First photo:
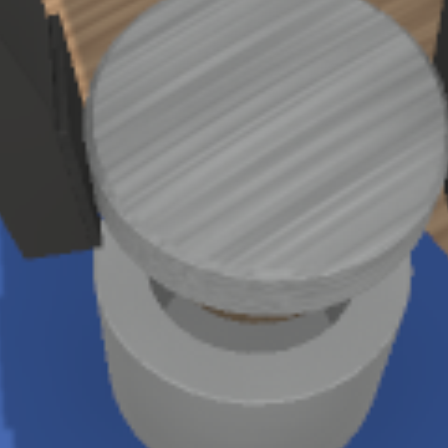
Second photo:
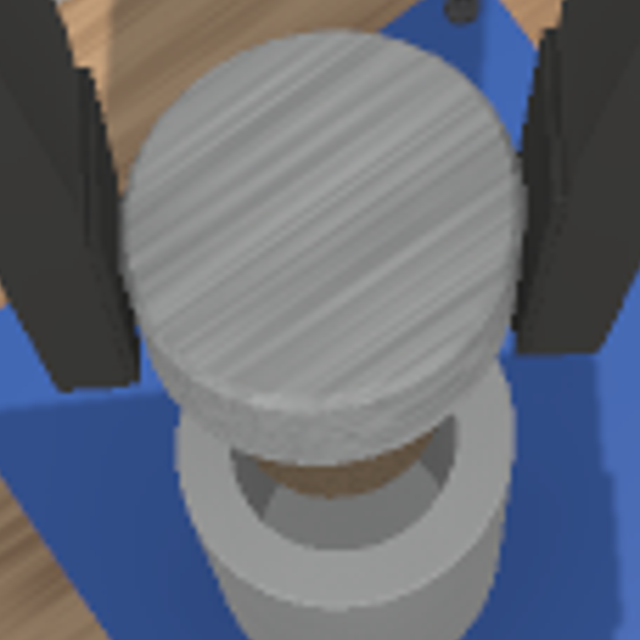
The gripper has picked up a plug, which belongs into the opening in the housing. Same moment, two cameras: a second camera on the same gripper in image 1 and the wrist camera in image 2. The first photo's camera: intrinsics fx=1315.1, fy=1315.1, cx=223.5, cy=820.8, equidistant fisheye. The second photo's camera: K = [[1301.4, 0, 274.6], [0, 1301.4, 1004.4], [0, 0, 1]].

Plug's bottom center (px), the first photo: (257, 236)
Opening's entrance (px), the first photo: (253, 258)
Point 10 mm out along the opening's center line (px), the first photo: (256, 222)
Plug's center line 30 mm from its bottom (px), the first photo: (269, 120)
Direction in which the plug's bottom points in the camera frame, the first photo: [-0.02, -0.01, 1.00]
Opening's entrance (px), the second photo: (342, 439)
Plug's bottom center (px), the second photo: (337, 399)
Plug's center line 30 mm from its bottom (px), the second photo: (318, 222)
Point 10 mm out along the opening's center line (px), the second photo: (337, 399)
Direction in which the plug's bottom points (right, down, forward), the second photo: [0.11, 0.10, 0.99]
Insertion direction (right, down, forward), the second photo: [0.11, 0.04, 0.99]
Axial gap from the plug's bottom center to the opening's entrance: 8.0 mm
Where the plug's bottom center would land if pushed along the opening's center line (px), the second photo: (342, 431)
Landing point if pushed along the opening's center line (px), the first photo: (254, 264)
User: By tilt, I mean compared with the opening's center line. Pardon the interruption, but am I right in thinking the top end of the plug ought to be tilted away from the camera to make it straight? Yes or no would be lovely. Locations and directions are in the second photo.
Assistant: No
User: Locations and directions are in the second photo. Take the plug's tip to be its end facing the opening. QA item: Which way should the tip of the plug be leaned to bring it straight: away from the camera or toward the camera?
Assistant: The tip should be leaned 4° away from the camera.
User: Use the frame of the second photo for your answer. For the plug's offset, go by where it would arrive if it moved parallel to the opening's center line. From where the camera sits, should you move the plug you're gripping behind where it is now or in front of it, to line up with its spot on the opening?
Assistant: In front
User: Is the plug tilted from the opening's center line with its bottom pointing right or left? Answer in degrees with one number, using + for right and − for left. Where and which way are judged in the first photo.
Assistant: 0
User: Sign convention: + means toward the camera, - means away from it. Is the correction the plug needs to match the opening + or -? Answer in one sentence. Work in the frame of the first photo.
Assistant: The correction is -.
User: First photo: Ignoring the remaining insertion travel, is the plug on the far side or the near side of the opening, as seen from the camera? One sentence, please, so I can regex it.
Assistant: It is on the near side.
